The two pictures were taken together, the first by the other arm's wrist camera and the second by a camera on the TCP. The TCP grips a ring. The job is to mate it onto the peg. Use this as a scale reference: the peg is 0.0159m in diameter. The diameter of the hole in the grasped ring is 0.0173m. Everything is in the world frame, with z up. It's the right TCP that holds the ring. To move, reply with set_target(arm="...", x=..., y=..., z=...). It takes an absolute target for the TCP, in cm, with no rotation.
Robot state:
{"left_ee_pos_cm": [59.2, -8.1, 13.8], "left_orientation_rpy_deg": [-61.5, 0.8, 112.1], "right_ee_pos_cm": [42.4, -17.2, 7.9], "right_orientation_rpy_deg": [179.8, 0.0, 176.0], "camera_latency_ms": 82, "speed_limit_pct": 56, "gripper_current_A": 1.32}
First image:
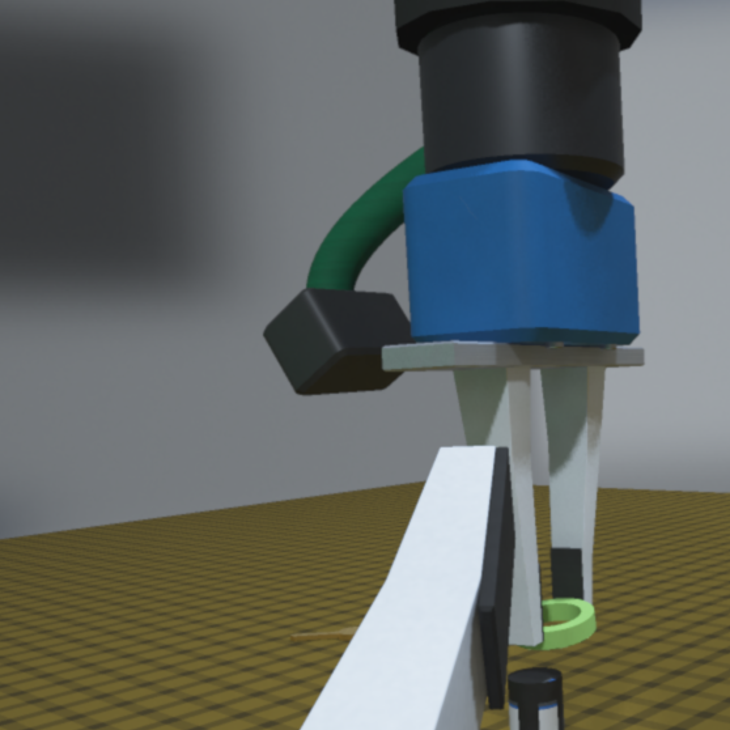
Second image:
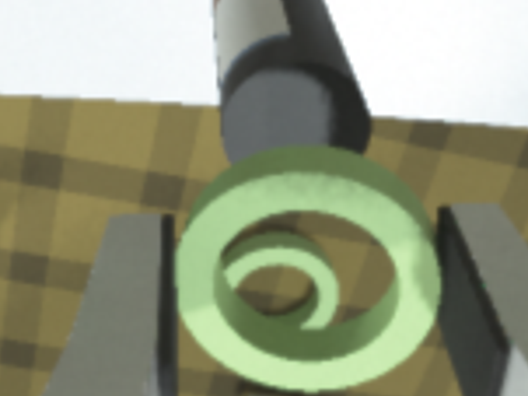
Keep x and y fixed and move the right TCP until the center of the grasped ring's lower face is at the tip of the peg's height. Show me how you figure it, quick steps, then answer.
Now at [42.4, -17.2, 7.9]
Move by [0.0, 0.0, -1.3]
x: 42.4 + 0.0 = 42.4
y: -17.2 + 0.0 = -17.2
z: 7.9 - 1.3 = 6.6
=> set_target(arm="right", x=42.4, y=-17.2, z=6.6)
